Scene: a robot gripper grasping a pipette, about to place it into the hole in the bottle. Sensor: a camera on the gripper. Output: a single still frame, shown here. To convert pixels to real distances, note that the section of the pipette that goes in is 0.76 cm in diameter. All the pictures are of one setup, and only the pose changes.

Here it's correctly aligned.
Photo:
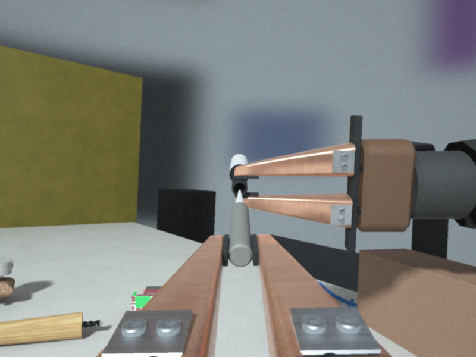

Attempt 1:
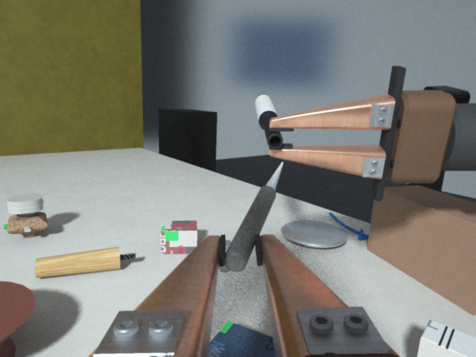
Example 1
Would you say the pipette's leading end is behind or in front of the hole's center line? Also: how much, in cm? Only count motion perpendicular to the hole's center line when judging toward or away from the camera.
behind, 0.80 cm
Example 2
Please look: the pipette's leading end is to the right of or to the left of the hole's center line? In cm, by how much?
right, 0.05 cm
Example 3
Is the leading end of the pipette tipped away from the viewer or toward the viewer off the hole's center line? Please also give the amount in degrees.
away, 6°
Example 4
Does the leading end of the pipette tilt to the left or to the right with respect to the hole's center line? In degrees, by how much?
right, 16°

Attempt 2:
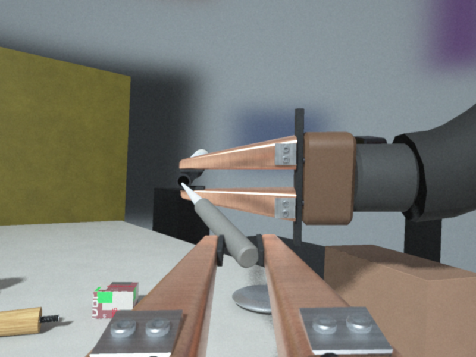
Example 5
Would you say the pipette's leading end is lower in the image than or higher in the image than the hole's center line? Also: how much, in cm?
higher, 0.18 cm
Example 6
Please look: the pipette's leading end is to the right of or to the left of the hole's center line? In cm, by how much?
right, 0.20 cm
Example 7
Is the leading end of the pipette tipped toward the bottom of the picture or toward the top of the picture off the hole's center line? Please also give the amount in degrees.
up, 4°
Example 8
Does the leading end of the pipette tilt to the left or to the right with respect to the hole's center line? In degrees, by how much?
left, 23°

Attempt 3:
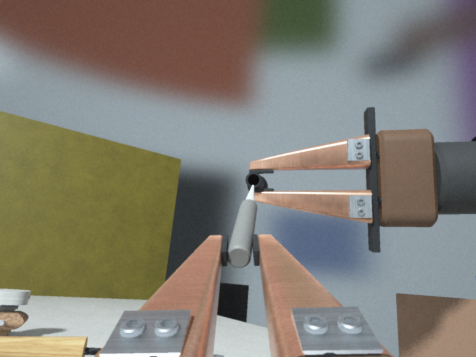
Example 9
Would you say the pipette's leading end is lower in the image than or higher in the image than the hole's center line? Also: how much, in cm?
lower, 0.55 cm
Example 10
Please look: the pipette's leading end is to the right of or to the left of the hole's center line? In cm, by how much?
right, 0.01 cm
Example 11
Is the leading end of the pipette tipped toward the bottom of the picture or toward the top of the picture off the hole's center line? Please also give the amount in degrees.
up, 19°
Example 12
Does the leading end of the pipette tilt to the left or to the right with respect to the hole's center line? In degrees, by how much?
0°

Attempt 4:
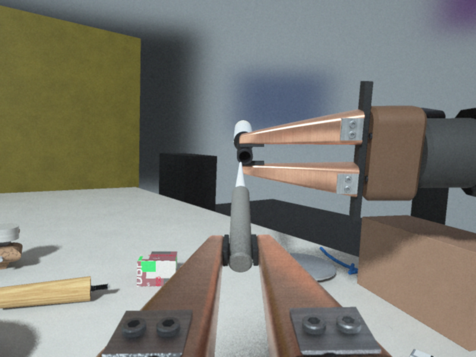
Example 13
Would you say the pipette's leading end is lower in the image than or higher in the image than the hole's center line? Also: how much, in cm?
lower, 0.21 cm
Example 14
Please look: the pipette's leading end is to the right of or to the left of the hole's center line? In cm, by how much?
left, 0.35 cm
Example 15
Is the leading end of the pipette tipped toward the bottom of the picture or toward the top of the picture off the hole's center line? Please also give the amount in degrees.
up, 6°
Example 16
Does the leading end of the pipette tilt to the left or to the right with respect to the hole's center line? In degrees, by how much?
0°

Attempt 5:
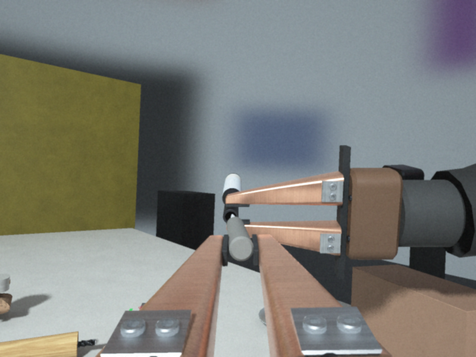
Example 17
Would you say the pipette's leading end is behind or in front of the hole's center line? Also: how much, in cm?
in front, 0.50 cm
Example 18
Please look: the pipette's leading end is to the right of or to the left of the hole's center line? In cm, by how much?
right, 0.13 cm
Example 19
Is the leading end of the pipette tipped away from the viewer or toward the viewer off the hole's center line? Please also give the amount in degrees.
away, 11°
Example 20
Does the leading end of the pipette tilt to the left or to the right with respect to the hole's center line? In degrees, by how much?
left, 2°

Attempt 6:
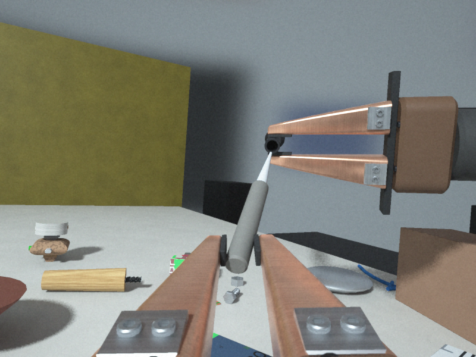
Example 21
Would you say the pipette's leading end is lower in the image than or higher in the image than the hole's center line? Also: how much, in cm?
lower, 0.22 cm
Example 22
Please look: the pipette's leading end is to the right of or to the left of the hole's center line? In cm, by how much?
right, 0.02 cm
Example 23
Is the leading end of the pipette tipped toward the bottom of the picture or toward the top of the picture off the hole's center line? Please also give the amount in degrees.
up, 16°
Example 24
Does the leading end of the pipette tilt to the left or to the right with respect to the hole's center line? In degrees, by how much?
right, 5°

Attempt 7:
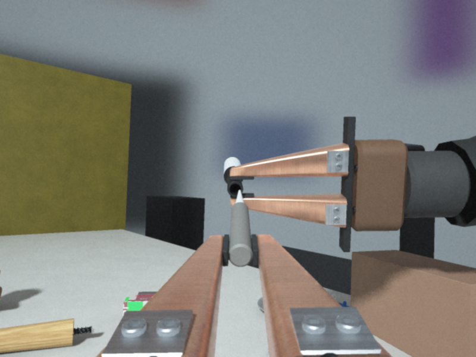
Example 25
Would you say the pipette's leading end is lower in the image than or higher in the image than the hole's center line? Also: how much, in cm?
higher, 0.05 cm
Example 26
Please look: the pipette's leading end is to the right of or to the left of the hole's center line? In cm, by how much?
right, 0.33 cm
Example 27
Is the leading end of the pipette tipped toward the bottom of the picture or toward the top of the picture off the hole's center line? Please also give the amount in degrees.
up, 1°
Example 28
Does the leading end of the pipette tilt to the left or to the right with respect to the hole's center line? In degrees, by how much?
right, 2°
